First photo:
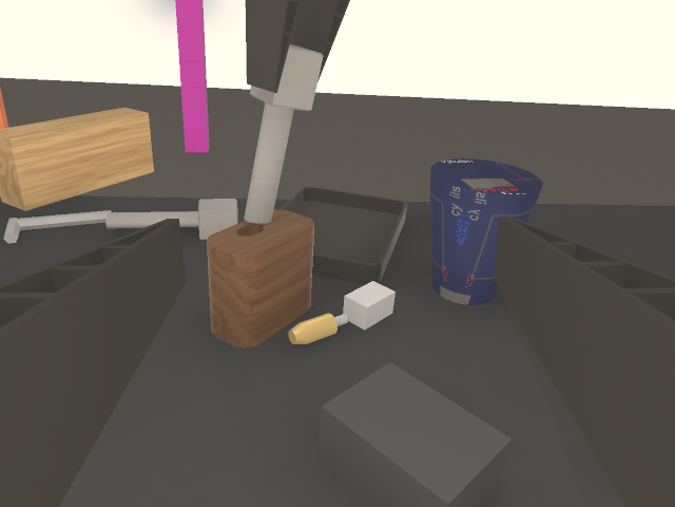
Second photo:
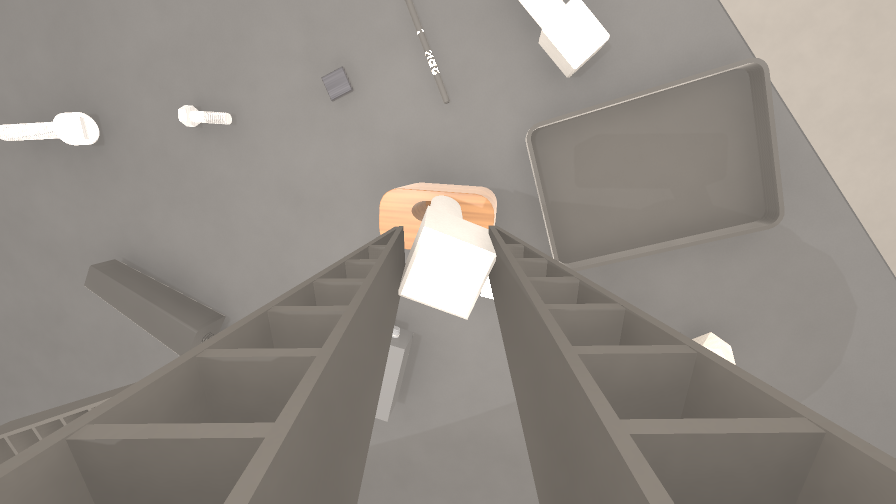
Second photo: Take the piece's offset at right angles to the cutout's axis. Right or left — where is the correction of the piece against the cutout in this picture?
Left
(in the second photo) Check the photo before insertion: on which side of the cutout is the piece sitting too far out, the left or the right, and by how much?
The right, 10.4 mm
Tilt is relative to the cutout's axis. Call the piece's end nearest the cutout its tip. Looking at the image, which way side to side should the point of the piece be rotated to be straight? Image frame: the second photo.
Right
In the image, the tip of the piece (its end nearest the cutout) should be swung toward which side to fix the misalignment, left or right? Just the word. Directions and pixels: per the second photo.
right
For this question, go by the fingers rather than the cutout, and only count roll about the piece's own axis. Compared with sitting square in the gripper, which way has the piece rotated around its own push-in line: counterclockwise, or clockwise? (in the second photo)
It has rotated clockwise, by 23 degrees.
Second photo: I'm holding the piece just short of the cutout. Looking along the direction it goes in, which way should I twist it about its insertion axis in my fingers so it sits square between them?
Counterclockwise
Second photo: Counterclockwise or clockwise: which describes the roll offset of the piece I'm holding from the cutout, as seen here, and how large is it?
Clockwise, 19°.
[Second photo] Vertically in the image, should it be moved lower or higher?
Lower
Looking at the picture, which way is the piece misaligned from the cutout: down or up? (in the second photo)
Up
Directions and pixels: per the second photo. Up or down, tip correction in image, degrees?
Down 6°
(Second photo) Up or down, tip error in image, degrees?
Up 6°
